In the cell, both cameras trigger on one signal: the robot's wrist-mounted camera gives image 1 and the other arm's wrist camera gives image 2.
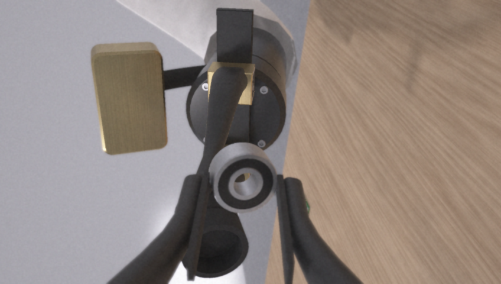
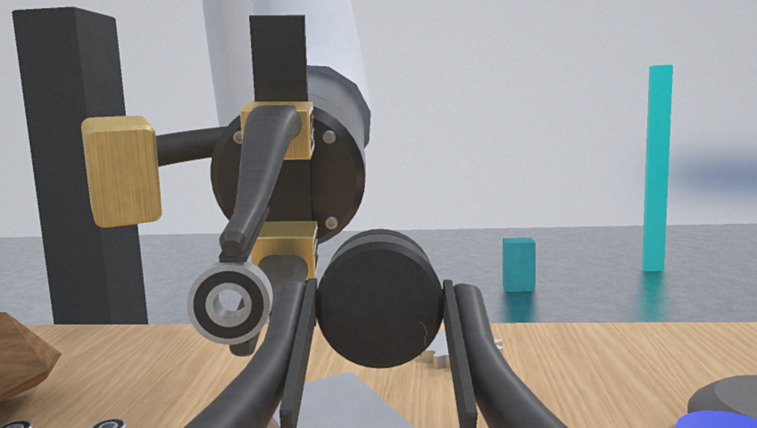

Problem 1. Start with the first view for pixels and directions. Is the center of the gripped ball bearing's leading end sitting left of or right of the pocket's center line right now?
right

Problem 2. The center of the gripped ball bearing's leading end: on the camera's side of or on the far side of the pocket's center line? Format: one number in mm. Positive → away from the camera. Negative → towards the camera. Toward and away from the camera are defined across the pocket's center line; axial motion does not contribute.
-31

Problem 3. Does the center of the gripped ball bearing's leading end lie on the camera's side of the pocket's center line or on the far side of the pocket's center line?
camera's side

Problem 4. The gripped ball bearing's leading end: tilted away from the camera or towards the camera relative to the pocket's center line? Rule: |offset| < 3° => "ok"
away

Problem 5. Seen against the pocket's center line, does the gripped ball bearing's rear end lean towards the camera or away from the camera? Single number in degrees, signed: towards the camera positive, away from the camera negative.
5.7
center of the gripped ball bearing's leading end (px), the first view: (239, 171)
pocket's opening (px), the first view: (215, 252)
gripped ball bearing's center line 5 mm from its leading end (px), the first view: (243, 179)
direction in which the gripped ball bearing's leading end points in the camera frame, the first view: [-0.23, -0.37, 0.90]
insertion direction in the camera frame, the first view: [-0.26, -0.45, 0.85]
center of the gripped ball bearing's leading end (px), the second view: (228, 305)
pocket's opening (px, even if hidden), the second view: (380, 282)
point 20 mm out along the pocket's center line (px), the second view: (380, 267)
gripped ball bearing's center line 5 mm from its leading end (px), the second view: (231, 299)
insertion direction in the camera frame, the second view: [0.00, 0.08, -1.00]
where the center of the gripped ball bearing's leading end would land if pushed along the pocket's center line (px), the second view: (222, 310)
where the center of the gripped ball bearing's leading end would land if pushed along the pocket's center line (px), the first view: (235, 162)

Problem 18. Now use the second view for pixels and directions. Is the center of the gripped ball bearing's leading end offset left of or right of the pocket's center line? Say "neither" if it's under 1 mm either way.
left

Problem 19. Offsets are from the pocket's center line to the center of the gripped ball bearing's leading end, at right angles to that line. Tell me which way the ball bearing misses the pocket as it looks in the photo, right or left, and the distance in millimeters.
Left, 34 millimeters
